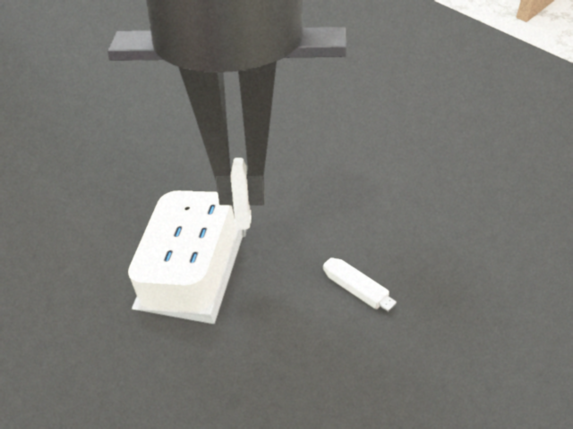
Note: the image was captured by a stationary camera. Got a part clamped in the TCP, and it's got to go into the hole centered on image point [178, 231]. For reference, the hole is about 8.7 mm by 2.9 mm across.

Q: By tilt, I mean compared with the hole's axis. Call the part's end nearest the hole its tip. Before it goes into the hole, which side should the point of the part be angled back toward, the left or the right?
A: It should be angled back toward the right.

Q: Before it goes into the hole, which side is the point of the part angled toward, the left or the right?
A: It's angled toward the left.

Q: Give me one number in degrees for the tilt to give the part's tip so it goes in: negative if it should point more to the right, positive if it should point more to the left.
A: -6°

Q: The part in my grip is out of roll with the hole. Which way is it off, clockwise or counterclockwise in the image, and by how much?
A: Counterclockwise, by 9°.

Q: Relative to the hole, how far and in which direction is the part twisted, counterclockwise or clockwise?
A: It's twisted 9° counterclockwise.

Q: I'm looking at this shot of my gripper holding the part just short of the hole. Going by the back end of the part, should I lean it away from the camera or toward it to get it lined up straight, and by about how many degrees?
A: Toward the camera, 5°

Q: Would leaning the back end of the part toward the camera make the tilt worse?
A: No

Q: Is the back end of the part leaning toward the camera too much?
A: No

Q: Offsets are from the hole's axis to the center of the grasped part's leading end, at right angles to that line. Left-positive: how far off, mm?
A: -37 mm

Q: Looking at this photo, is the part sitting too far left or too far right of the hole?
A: It's sitting too far right.

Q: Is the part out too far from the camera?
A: No
